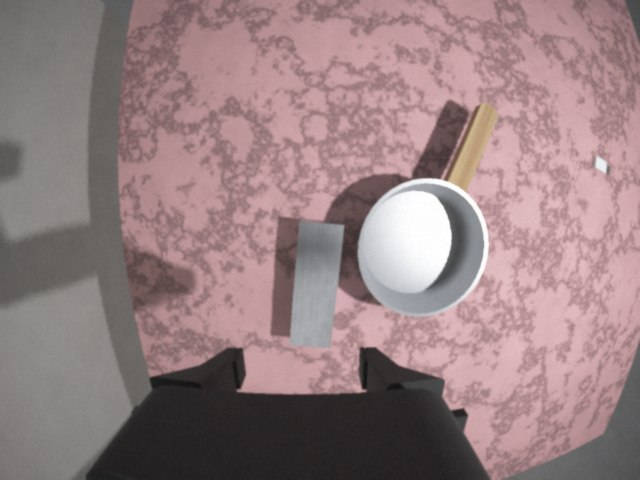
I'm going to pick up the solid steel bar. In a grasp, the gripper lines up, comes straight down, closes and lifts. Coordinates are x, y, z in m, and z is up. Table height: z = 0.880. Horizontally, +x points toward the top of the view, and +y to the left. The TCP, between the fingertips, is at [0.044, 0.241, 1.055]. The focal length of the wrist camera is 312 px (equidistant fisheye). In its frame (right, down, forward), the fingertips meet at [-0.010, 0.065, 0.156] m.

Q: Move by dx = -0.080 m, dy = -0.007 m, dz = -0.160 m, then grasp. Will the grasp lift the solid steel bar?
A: No
